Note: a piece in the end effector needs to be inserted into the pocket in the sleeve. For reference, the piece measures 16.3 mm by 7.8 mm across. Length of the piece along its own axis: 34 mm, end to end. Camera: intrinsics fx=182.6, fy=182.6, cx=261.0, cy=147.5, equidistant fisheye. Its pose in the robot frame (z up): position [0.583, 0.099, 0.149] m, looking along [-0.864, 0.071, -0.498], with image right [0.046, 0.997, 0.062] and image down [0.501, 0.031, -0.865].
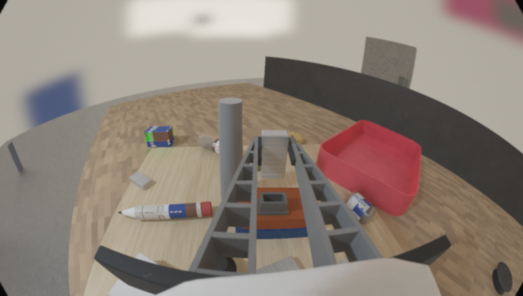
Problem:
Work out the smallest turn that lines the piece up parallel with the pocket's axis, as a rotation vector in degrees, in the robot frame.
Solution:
[-3, 0, 0]
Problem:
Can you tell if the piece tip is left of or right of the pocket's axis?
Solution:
Left
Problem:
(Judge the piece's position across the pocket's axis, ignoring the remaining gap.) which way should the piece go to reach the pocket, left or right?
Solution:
right
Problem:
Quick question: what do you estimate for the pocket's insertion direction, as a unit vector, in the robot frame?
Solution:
[0.00, 0.00, -1.00]
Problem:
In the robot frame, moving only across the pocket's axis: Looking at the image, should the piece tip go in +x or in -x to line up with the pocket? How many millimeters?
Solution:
-x, 5.1 mm
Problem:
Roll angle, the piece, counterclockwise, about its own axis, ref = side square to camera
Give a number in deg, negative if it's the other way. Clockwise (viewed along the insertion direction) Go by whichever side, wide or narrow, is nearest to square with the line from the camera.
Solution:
+6
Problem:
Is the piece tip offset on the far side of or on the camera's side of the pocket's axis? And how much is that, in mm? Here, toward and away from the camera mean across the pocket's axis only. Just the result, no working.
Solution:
Camera's side, 5.8 mm
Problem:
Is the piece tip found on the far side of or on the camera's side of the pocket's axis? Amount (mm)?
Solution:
Camera's side, 5.8 mm
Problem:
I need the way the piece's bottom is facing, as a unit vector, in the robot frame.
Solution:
[-0.01, 0.04, -1.00]
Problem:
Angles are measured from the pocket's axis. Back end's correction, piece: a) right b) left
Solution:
a
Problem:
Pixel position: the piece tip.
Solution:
x=272, y=175
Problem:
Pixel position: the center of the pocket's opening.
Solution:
x=273, y=197
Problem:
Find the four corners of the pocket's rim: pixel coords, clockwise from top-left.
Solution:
x=263, y=193, x=283, y=193, x=284, y=201, x=263, y=201
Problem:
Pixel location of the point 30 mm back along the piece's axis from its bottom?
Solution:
x=275, y=137
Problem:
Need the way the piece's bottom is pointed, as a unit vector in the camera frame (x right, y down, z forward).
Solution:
[-0.02, 0.86, 0.51]
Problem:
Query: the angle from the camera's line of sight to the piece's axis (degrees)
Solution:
51 degrees
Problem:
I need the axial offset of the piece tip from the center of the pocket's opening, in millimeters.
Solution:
27.3 mm
